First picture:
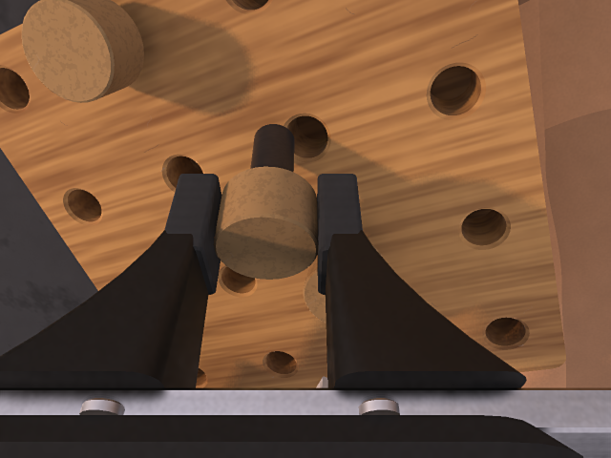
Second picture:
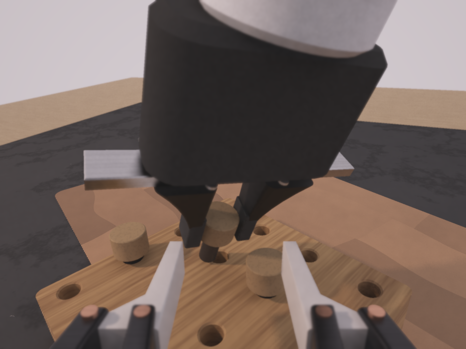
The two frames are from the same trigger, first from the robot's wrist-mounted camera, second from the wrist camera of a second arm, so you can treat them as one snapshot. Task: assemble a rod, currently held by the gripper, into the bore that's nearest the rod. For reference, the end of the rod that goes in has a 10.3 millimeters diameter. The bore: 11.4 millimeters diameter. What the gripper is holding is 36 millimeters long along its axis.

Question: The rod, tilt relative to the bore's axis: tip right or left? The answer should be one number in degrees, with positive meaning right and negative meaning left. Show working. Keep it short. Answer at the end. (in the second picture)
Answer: Tip at (207, 255)
30 mm back along its center line: (218, 222)
If it were straight, that would be at (203, 212)
The difference has a component of 13.8 px right
At about 1.84 px/mm, that's 13.8 / 1.84 = 7.5 mm
Its tail end leans asin(7.5 / 30) = 14° that way, so its tip points left
=> -14

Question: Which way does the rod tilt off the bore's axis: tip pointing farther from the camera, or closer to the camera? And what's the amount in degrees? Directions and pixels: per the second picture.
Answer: 16° farther

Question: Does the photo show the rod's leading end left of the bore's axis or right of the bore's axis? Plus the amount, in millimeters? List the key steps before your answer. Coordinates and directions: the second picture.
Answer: Tip at (207, 255), bore at (219, 256)
Gap along the axis ≈ 3.4 mm
Pushed straight in, it lands at (207, 259)
Its miss has a component of 12.0 px left
Scale that way ≈ 1.66 px/mm
Offset = 12.0 / 1.66 = 7.2 mm
=> 7.2 mm left

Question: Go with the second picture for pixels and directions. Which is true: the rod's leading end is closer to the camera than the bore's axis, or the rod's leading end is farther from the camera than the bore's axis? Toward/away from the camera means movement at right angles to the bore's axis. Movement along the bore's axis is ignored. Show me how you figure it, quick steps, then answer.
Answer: The second picture: tip at (207, 255), bore at (219, 256)
The first picture: tip at (274, 140), bore at (305, 138)
Let g be the gap along the axis, d the offset away from the second picture's camera, and s the offset to the right in the second picture
s ≈ -7.2 mm
In the second picture it looks 1.1 mm out along the axis: 0.77 g + 0.64 d + 0.02 s = 1.1
In the first picture it looks 4.4 mm out along the axis: 0.36 g - 0.92 d - 0.18 s = 4.4
Solving: g = 3.3 mm, d = -2.1 mm
=> Closer
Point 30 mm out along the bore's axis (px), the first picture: (279, 185)
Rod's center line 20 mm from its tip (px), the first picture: (270, 196)
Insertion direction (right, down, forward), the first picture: [0.17, -0.49, 0.85]
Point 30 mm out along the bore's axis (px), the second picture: (216, 214)
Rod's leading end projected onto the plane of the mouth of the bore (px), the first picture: (277, 136)
